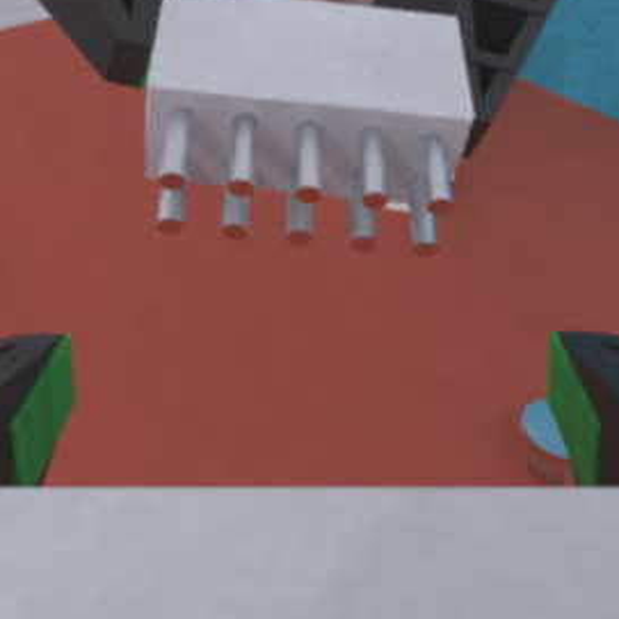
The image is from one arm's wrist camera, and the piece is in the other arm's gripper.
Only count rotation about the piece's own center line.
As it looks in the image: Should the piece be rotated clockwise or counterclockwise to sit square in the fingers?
Clockwise
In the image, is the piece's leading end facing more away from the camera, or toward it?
Toward
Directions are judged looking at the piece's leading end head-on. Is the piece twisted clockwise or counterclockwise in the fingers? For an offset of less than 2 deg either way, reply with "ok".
Counterclockwise
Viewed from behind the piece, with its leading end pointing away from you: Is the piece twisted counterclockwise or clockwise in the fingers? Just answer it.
Clockwise
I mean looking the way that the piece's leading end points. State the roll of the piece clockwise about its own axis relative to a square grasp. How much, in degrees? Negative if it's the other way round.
12
